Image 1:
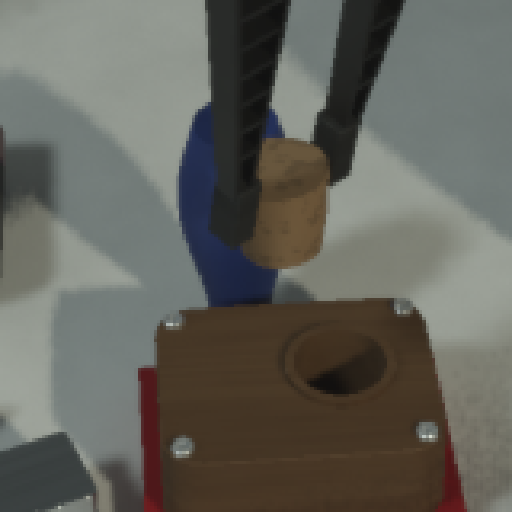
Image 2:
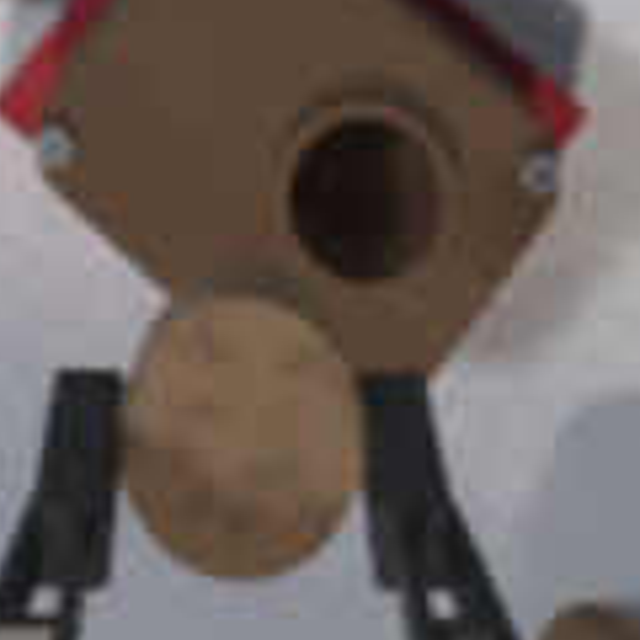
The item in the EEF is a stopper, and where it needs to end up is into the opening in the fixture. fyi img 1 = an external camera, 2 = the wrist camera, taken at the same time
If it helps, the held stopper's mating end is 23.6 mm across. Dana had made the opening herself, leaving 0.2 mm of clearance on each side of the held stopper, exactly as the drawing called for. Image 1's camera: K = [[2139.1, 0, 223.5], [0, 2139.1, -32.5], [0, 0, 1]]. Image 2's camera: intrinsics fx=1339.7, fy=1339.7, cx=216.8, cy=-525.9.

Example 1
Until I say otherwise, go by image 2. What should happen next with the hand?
Tilt the stopper's rear end 4 degrees away from the camera, pivoting on its leading end. Move the stopper 19.5 mm right and 4.1 mm away from the camera. Then push it straight in.

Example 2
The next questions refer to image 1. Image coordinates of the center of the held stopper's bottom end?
(282, 242)

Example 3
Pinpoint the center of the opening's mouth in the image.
(340, 361)

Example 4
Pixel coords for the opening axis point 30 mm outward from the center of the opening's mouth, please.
(341, 273)

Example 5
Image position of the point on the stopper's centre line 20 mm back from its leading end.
(276, 175)

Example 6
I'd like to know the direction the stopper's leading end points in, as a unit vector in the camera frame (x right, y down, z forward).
[0.08, 0.85, 0.52]

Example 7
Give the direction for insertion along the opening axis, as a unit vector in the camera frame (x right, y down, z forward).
[0.02, 0.83, 0.55]

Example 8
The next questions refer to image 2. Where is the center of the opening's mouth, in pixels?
(365, 200)

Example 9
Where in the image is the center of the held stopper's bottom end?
(241, 351)

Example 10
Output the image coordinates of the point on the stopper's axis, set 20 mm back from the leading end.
(240, 428)

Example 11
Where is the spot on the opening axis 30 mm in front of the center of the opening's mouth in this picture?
(389, 280)

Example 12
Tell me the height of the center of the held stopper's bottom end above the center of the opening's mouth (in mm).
51.8 mm

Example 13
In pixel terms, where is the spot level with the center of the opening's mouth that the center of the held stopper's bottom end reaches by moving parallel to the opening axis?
(236, 194)

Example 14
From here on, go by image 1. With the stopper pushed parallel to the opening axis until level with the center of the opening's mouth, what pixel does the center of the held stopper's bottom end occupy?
(283, 399)

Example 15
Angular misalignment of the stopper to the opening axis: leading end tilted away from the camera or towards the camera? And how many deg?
Towards, 2 degrees

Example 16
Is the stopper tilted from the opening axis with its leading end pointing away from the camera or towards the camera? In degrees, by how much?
Towards, 2 degrees
